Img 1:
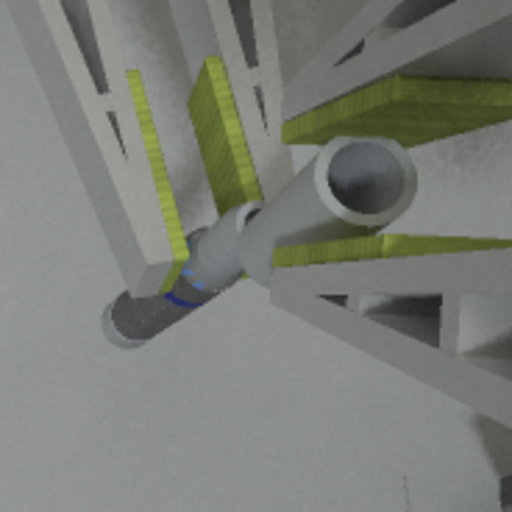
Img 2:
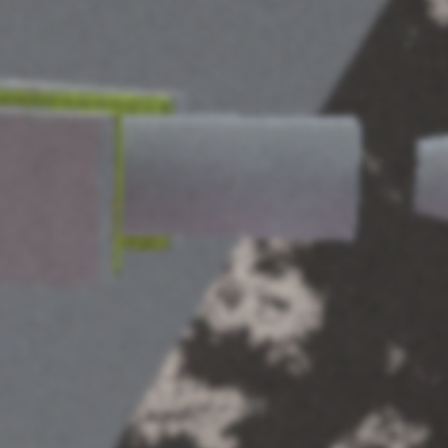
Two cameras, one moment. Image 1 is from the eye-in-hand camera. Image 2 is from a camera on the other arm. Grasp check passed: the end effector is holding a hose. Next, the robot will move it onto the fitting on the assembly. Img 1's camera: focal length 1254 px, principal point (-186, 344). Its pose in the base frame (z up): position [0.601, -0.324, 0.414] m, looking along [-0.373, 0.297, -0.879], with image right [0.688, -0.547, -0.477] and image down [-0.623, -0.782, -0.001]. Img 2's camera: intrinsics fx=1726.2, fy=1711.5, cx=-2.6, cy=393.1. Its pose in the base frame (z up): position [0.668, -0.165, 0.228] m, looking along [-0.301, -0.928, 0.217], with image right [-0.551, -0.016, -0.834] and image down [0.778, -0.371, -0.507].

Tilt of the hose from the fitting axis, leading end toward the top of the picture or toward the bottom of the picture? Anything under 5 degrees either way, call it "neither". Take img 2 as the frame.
neither

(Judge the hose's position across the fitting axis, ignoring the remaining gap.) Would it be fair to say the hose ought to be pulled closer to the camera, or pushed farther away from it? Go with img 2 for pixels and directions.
pulled

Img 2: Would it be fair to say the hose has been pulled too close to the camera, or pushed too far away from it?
pushed

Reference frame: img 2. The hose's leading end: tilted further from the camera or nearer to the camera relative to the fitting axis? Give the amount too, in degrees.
4 degrees further

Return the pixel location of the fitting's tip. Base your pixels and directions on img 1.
(258, 222)

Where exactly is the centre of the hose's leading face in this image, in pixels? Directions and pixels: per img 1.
(279, 251)

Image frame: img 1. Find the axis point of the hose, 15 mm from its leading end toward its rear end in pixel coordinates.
(322, 214)

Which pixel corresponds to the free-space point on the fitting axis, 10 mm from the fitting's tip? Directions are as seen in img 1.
(284, 203)

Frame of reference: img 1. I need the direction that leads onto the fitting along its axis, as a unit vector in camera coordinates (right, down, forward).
[0.04, 0.14, 0.99]

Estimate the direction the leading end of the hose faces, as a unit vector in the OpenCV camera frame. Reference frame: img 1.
[0.03, 0.21, 0.98]

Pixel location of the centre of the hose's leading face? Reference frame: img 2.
(355, 179)

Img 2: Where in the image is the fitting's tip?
(417, 176)

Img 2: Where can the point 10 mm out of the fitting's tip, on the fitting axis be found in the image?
(297, 173)

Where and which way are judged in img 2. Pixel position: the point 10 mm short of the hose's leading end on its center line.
(240, 177)

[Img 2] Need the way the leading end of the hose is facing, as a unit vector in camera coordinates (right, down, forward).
[0.99, 0.04, -0.15]

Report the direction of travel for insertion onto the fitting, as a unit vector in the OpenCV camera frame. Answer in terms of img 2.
[0.98, 0.05, -0.21]

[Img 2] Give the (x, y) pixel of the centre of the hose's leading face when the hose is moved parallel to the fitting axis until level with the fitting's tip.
(416, 181)

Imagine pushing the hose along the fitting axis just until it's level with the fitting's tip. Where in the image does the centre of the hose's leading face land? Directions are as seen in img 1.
(266, 259)

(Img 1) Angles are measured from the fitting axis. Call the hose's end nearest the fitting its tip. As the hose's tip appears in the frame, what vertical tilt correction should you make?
Tip tilted up
